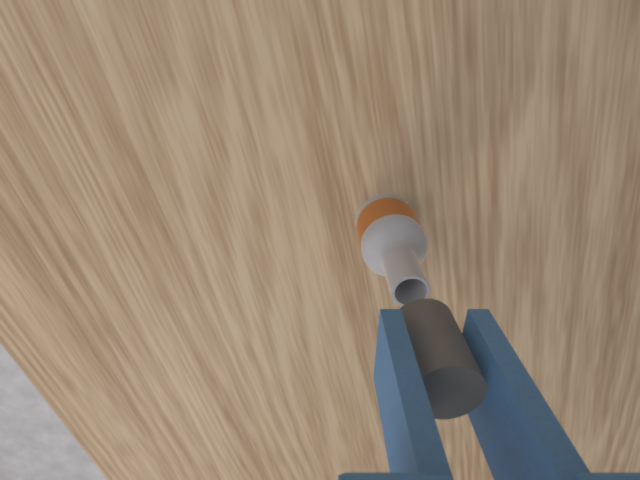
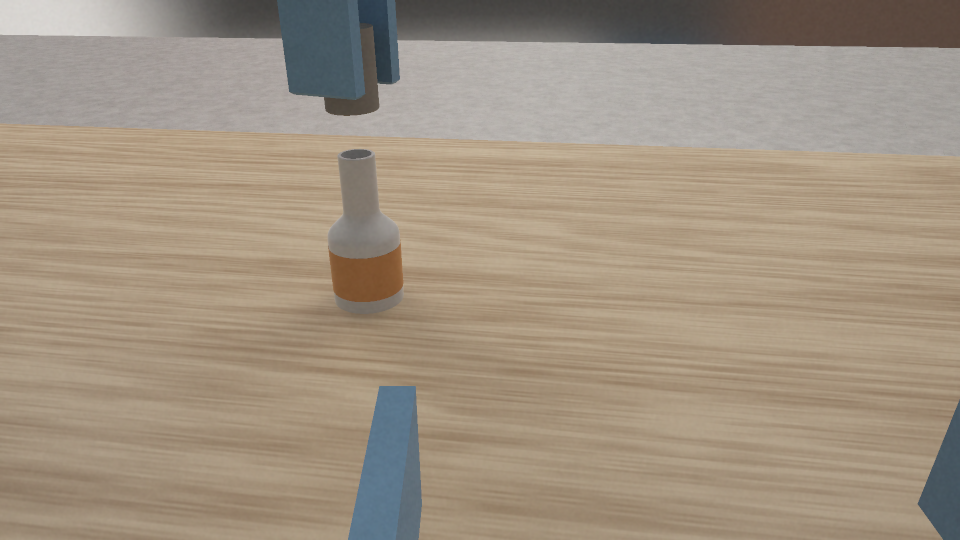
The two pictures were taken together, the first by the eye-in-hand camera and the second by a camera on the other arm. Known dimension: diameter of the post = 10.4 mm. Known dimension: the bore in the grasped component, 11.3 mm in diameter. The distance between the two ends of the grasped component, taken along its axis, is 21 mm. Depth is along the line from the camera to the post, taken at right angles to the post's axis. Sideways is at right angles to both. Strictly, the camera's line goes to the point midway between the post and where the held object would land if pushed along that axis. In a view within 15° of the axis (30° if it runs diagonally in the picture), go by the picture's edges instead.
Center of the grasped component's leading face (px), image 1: [421, 322]
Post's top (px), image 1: [410, 292]
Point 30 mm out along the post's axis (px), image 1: [442, 379]
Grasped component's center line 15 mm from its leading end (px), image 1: [439, 369]
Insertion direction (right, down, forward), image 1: [0.00, -0.47, 0.88]
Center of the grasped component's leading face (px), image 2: [352, 109]
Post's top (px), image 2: [356, 154]
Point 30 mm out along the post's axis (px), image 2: [345, 41]
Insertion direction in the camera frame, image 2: [0.01, 0.89, 0.45]
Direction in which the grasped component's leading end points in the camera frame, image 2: [0.02, 0.89, 0.46]
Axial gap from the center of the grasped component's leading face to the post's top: 12.5 mm
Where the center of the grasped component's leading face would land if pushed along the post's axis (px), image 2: [356, 154]
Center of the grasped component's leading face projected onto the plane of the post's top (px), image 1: [410, 291]
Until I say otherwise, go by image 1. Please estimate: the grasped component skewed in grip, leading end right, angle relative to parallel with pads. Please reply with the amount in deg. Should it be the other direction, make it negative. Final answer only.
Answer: 0
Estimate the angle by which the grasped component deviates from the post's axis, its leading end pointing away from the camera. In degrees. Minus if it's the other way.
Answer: 0
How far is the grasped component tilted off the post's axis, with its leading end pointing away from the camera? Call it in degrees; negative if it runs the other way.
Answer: 0
